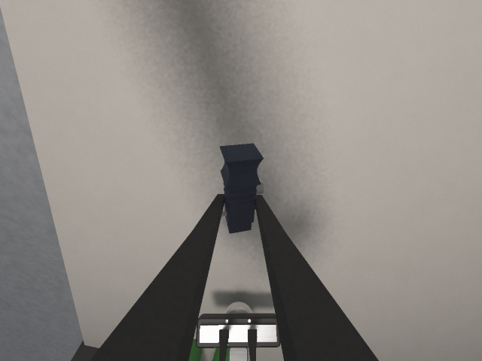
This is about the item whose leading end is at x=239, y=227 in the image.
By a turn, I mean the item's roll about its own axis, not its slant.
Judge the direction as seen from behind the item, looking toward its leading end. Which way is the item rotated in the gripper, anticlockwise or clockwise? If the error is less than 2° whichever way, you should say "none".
anticlockwise
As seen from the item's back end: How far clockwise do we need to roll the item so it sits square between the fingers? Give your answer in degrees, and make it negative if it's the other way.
14
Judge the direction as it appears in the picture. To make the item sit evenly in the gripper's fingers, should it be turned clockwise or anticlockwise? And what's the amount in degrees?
14° clockwise
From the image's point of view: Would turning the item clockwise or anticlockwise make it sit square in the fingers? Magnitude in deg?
14° clockwise
